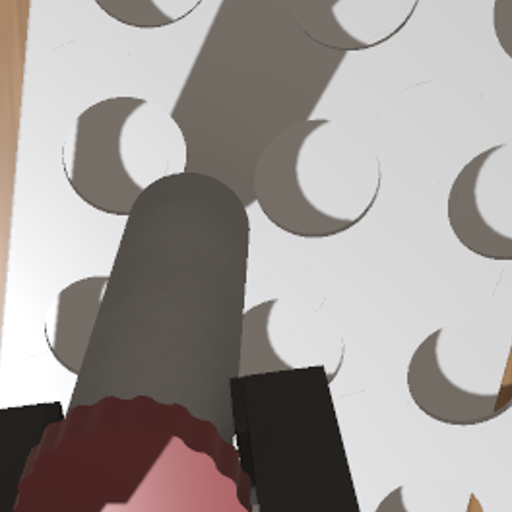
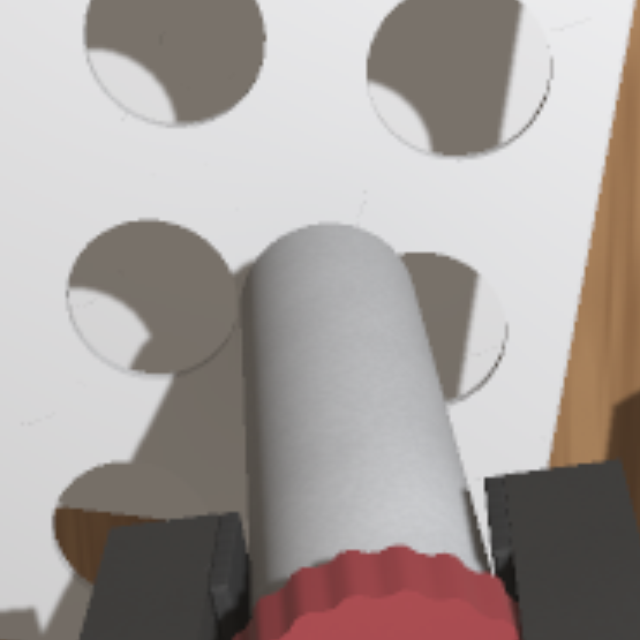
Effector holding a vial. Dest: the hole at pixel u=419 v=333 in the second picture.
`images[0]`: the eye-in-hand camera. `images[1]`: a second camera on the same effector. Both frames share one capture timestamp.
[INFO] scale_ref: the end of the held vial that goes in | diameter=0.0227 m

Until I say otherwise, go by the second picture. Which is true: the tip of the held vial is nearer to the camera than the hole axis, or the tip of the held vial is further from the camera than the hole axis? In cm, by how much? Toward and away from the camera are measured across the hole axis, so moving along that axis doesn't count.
Nearer, 0.96 cm
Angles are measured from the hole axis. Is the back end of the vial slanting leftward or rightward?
It slants rightward.
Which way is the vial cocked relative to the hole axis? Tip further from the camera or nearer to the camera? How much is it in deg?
Further, 1°
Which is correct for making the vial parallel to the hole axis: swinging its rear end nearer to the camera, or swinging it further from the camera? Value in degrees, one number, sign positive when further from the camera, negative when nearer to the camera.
+1
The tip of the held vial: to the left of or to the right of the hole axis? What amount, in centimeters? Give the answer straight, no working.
Left, 1.24 cm
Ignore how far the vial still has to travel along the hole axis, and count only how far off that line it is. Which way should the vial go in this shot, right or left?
It should go right.
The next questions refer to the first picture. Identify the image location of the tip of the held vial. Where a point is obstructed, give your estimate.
(188, 228)
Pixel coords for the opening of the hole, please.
(124, 157)
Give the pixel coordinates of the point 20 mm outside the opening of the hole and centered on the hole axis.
(121, 191)
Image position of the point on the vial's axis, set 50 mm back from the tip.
(164, 349)
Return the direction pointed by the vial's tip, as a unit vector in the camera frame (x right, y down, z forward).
[0.17, -0.41, 0.90]
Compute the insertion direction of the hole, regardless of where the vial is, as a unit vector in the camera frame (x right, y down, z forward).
[0.08, -0.40, 0.91]
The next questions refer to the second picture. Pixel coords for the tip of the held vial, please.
(327, 302)
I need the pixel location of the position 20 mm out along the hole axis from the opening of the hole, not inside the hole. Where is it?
(421, 394)
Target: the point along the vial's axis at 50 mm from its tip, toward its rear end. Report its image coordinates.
(354, 478)
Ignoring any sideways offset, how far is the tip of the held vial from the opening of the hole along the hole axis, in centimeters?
1.28 cm
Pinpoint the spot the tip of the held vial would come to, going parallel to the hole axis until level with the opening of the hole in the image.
(330, 267)
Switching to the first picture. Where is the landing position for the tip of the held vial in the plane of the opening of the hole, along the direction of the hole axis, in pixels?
(187, 204)
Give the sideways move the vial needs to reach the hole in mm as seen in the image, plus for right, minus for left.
-12.4 mm
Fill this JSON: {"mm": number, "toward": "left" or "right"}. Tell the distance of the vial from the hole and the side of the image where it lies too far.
{"mm": 12.4, "toward": "right"}
